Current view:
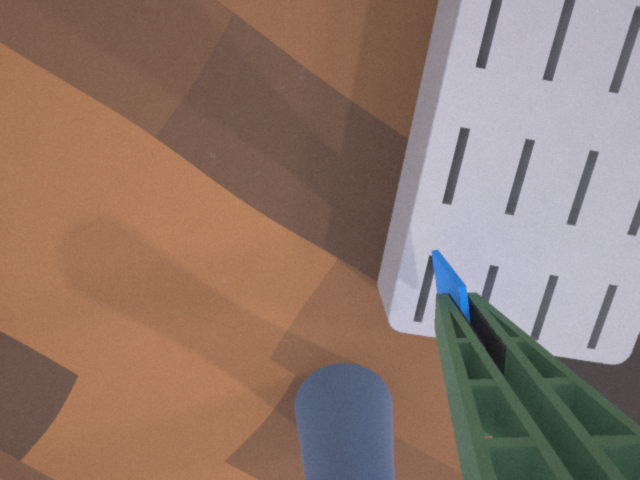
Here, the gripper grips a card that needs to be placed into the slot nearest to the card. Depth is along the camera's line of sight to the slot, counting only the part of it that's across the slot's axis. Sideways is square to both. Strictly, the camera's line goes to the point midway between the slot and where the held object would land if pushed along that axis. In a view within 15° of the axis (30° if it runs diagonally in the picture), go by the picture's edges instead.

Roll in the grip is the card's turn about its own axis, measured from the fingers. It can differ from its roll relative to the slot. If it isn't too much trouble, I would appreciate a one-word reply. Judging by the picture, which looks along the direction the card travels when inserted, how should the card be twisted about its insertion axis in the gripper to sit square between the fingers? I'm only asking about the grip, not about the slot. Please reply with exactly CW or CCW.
CW

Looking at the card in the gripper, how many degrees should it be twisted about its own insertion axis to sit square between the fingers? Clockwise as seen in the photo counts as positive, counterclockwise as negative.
10°

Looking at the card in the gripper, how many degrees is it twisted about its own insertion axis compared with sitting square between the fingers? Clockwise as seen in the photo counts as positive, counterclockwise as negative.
-10°

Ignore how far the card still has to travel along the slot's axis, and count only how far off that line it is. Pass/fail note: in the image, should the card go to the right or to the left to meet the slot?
To the left

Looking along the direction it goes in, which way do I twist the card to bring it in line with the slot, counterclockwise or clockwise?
Twist it 21° clockwise.

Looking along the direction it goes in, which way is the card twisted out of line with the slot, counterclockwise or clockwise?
It's twisted 21° counterclockwise out of line.

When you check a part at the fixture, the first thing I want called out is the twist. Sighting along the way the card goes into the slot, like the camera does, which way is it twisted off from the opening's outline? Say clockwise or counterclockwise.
counterclockwise

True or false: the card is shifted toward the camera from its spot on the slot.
True
